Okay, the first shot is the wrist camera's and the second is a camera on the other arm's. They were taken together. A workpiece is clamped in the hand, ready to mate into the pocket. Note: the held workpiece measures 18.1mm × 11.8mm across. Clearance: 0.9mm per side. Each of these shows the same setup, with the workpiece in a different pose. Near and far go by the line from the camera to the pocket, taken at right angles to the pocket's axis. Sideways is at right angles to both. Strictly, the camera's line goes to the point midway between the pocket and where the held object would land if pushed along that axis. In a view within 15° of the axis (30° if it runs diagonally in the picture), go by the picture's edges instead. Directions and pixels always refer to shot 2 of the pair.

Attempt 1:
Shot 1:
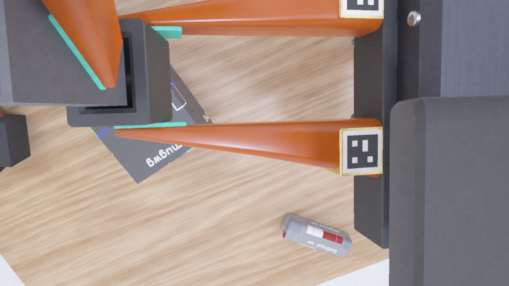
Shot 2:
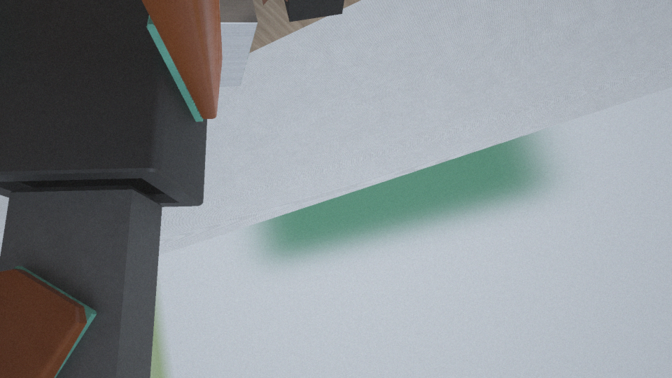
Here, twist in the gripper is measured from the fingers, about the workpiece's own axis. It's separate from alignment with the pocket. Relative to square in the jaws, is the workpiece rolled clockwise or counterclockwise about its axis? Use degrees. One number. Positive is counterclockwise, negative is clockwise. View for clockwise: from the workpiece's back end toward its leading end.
0.0
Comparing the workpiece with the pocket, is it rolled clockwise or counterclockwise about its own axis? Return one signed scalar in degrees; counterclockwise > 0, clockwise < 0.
0.0
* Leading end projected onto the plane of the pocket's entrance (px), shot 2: (92, 193)

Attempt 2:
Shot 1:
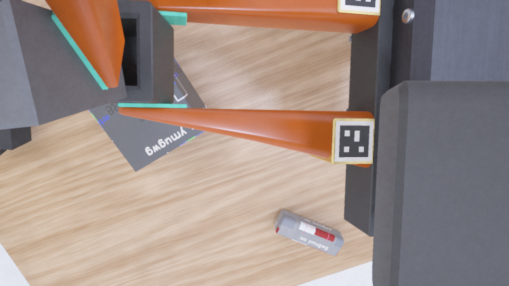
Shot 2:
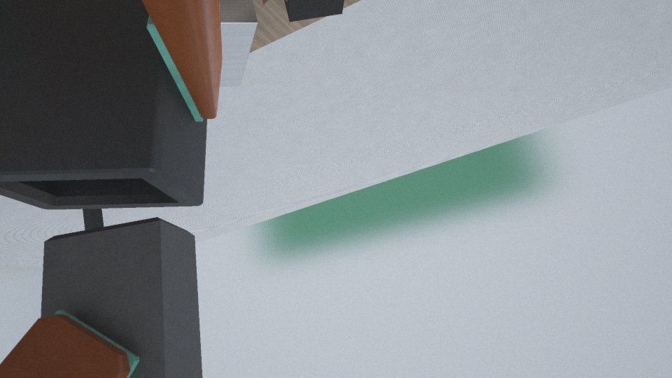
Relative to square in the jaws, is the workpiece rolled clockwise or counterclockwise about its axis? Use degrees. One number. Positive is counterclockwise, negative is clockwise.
4.1
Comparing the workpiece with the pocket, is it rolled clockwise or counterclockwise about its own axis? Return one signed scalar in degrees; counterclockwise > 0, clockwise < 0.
7.0
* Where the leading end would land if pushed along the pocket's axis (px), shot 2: (127, 194)

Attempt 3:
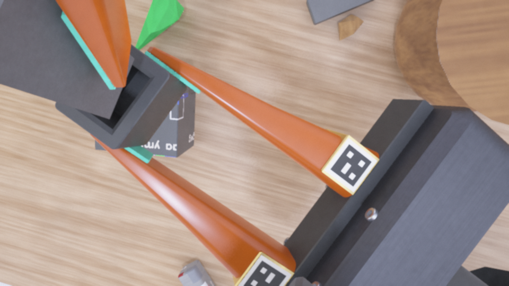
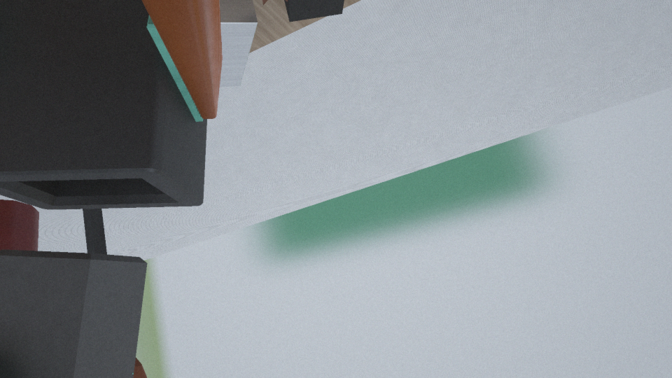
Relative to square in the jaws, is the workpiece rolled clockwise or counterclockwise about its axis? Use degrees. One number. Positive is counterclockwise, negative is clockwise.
-22.9
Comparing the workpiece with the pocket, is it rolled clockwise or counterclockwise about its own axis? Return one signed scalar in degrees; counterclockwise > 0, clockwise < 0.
15.4
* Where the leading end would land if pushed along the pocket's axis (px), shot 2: (80, 193)

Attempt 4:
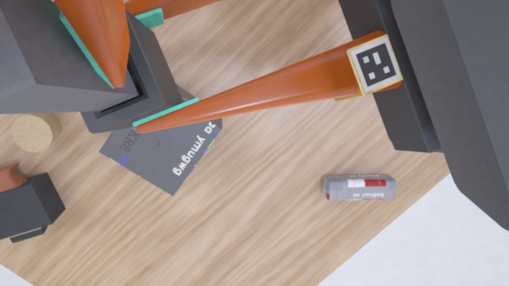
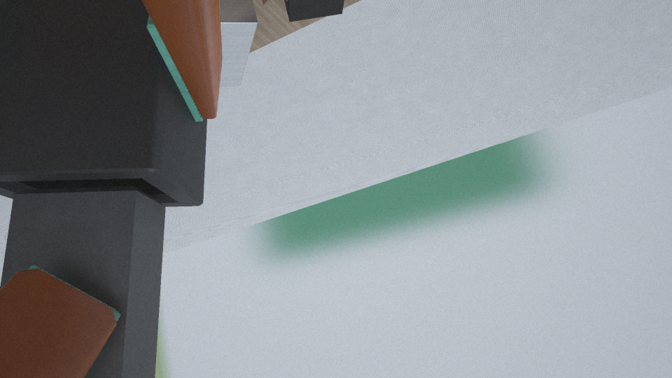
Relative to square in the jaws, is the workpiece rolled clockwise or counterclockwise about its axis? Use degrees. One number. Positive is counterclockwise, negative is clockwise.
20.5
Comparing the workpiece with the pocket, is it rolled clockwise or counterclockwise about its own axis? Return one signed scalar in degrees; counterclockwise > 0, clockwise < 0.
0.0
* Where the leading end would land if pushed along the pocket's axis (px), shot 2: (96, 193)

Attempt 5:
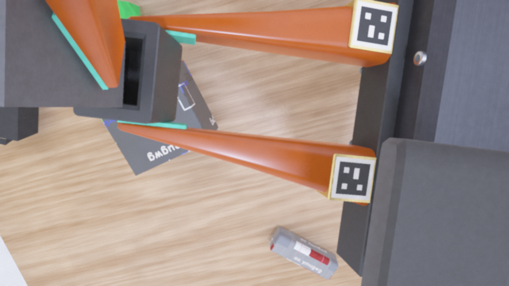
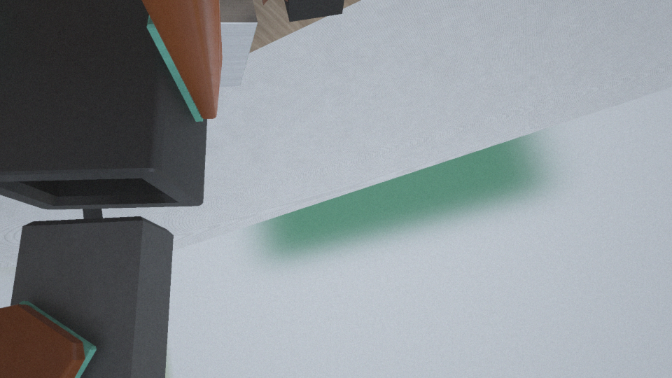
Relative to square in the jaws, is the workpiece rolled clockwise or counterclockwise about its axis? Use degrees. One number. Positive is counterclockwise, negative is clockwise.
-6.5
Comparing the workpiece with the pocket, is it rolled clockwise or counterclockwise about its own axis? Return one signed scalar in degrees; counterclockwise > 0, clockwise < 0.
1.9
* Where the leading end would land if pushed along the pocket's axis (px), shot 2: (107, 194)

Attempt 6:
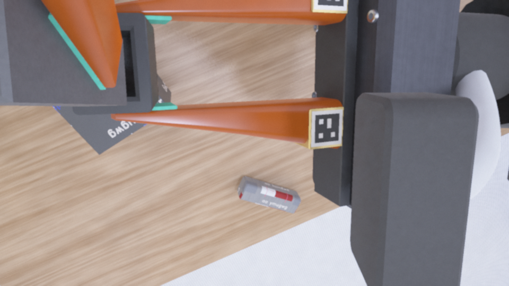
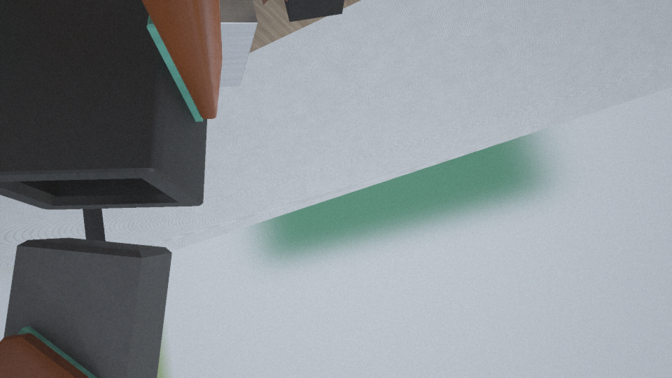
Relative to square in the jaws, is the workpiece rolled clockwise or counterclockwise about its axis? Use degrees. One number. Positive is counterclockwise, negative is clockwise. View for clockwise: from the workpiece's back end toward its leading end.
0.0
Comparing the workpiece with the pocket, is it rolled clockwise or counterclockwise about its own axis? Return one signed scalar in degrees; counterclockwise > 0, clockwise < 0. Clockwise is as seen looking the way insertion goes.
0.0
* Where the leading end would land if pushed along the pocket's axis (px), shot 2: (106, 192)
